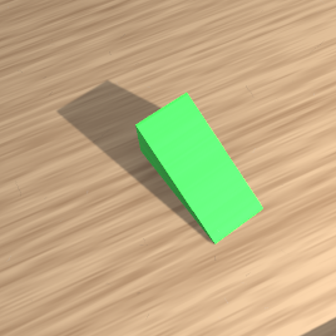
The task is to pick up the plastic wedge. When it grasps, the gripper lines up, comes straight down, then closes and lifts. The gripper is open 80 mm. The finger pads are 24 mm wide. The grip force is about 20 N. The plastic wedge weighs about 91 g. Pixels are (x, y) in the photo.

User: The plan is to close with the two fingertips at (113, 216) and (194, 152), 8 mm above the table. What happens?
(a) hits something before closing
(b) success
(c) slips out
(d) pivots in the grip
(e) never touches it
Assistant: a
